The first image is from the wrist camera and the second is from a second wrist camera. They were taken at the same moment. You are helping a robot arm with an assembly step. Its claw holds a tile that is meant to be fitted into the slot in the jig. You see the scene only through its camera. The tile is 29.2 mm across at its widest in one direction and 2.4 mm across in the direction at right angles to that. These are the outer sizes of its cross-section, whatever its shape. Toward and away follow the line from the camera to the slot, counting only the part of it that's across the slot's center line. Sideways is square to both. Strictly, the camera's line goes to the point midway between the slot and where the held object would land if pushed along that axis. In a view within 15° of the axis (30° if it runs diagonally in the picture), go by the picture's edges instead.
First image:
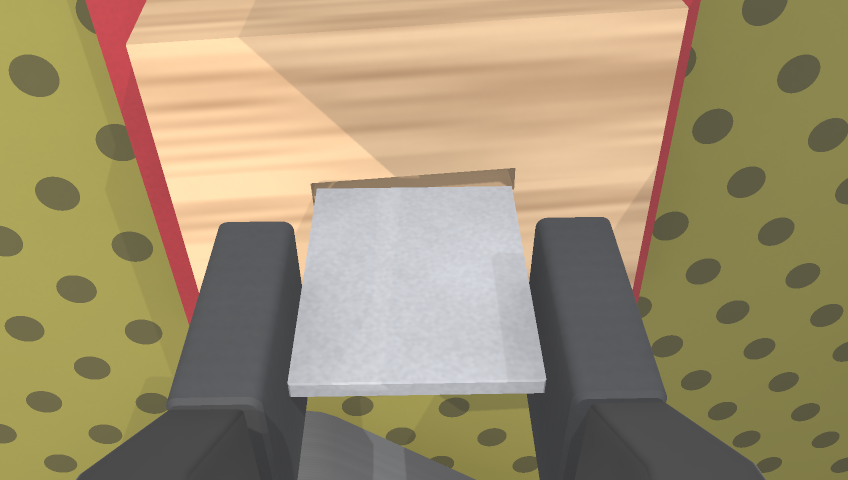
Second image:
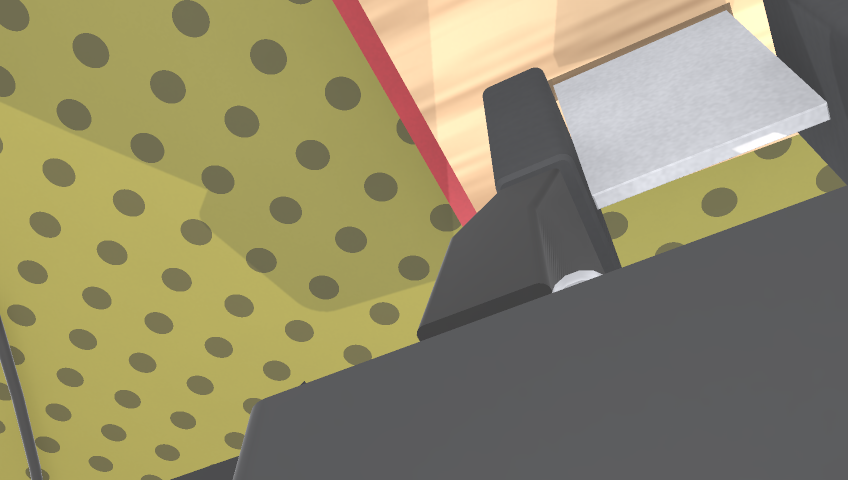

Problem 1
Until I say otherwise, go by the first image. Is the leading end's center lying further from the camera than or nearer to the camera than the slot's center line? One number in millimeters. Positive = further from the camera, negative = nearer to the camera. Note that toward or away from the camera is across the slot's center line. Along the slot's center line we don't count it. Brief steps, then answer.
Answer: The first image: leading end at (414, 193), slot at (414, 186)
The second image: leading end at (639, 54), slot at (638, 54)
Let g be the gap along the axis, d the offset away from the first image's camera, and s the offset to the right in the first image
s ≈ -0.1 mm
In the first image it looks 1.0 mm out along the axis: 0.59 g + 0.81 d = 1.0
In the second image it looks 0.2 mm out along the axis: 0.4 g - 0.91 d + 0.04 s = 0.2
Solving: g = 1.2 mm, d = 0.3 mm
Answer: 0.3
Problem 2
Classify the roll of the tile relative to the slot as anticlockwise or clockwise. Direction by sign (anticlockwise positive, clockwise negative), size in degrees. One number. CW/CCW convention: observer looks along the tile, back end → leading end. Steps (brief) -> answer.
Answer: Across its leading end, its midline runs from (317, 194) to (511, 191)
Matched to the slot, that would run from (317, 196) to (511, 189)
So it's rolled about 1° clockwise
Answer: -1
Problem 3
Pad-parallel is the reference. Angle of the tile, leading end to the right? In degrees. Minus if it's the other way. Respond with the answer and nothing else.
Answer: 0
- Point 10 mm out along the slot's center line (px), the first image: (419, 227)
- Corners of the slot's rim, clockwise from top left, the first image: (310, 183), (515, 167), (514, 190), (313, 205)
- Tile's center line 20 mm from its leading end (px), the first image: (415, 283)
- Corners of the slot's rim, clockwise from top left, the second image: (546, 81), (729, 2), (736, 25), (555, 101)
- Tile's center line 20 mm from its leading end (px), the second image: (670, 103)
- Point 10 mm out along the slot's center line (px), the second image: (648, 78)
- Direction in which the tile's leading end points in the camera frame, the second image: [0.01, -0.54, 0.84]
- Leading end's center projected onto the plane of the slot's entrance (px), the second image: (638, 52)
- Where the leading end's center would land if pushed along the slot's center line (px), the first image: (413, 188)
